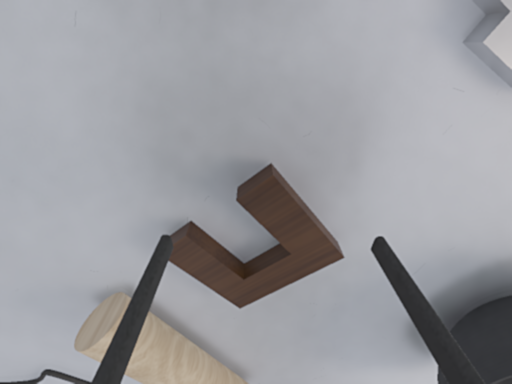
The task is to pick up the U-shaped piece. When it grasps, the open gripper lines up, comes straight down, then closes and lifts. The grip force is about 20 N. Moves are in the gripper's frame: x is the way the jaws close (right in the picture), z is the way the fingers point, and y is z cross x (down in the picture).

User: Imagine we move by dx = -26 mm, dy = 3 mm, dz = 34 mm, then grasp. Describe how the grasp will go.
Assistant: A finger hits the U-shaped piece on the way in.
